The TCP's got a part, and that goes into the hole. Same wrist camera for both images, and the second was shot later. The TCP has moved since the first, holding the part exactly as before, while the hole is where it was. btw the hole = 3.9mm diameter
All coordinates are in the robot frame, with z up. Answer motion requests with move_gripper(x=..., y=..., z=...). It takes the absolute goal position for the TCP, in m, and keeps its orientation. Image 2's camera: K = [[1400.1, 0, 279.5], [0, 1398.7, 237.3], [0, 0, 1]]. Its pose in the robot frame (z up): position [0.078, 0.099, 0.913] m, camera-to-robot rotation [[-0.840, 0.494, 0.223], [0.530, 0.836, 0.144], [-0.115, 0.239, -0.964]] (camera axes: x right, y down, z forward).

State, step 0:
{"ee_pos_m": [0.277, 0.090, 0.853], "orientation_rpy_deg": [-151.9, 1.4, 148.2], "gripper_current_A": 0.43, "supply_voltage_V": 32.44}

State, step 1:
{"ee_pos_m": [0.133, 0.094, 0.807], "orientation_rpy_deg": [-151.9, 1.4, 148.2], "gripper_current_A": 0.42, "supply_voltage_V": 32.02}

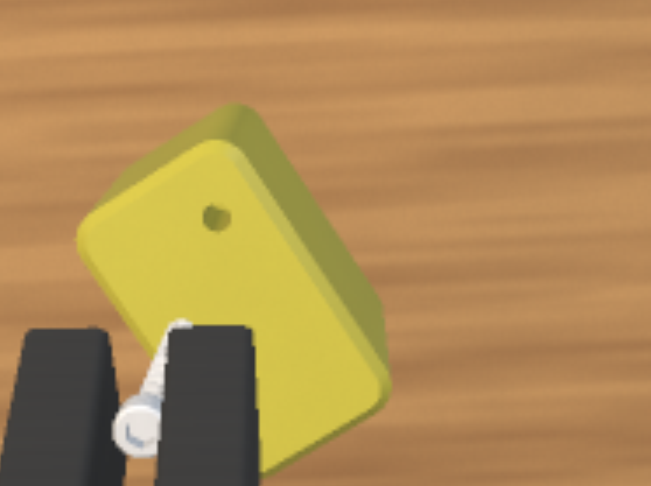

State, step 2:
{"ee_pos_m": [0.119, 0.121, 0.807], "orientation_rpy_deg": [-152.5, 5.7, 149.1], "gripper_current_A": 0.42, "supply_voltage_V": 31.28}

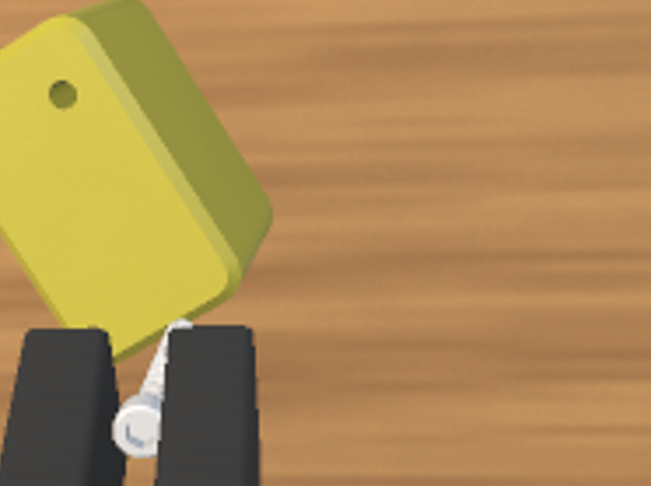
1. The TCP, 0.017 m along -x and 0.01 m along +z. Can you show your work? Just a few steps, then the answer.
Now at [0.119, 0.121, 0.807]
Move by [-0.017, 0.000, 0.010]
x: 0.119 - 0.017 = 0.102
y: 0.121 + 0.000 = 0.121
z: 0.807 + 0.010 = 0.817
Answer: move_gripper(x=0.102, y=0.121, z=0.817)
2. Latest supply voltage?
31.28 V
